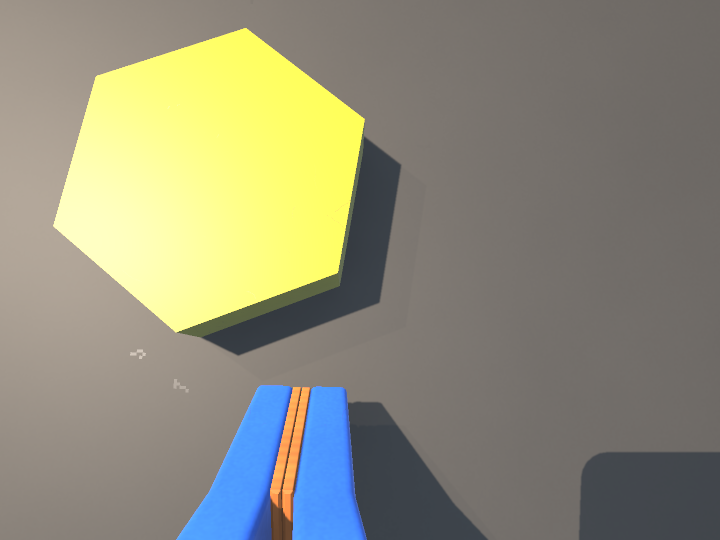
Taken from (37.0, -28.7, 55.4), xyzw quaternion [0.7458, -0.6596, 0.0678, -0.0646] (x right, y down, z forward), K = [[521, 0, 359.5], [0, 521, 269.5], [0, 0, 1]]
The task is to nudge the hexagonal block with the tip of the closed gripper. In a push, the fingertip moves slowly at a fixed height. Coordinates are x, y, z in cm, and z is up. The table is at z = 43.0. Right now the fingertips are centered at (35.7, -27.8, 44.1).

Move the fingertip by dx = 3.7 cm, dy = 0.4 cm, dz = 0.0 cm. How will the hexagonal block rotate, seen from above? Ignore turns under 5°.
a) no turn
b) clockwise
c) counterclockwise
c

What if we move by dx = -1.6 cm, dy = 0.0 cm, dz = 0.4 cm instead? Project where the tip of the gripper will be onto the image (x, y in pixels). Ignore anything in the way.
(288, 511)

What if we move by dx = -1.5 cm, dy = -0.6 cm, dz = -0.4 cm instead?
(320, 501)

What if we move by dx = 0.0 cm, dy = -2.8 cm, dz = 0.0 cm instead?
(433, 441)
